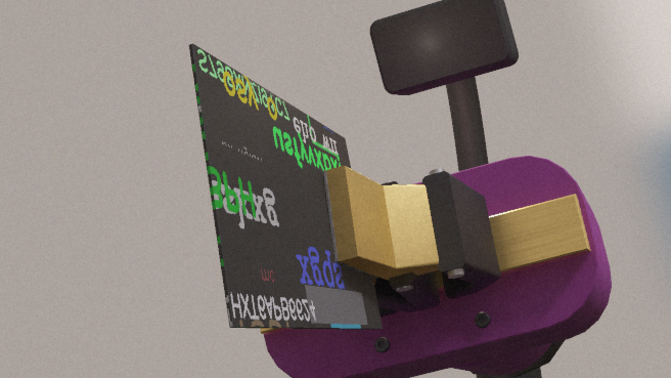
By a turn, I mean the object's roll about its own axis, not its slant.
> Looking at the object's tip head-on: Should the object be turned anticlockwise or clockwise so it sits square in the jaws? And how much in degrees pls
Clockwise, 1°
